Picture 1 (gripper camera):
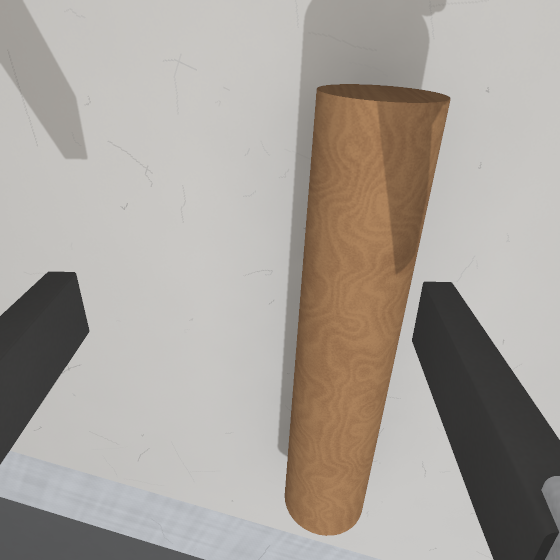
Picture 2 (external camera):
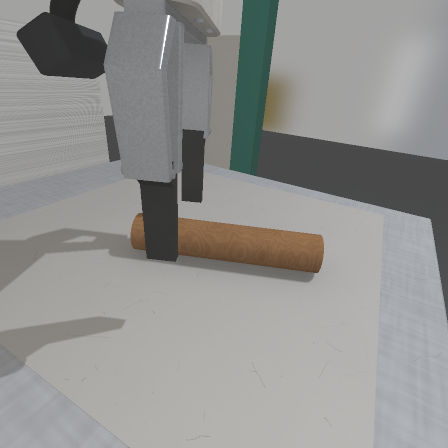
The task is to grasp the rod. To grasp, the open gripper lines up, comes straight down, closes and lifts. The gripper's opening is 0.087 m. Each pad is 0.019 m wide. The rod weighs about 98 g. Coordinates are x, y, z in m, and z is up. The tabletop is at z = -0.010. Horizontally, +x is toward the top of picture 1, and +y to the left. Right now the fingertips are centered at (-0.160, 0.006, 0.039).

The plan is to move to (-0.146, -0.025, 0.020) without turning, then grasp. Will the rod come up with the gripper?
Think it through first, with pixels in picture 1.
Open fingertips: (210, 226) and (522, 234)
Their height above the table: 0.030 m
Way in: clear.
The fingers overlap it by 0.005 m from their tips.
They meet a corner or a slope.
That's too steep for friction to hold.
Answer: No

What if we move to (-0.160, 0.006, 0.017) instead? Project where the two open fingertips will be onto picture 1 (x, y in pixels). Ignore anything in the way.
(113, 263) and (399, 271)

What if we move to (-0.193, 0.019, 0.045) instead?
(56, 410) and (359, 420)

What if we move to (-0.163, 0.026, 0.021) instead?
(45, 276) and (335, 284)
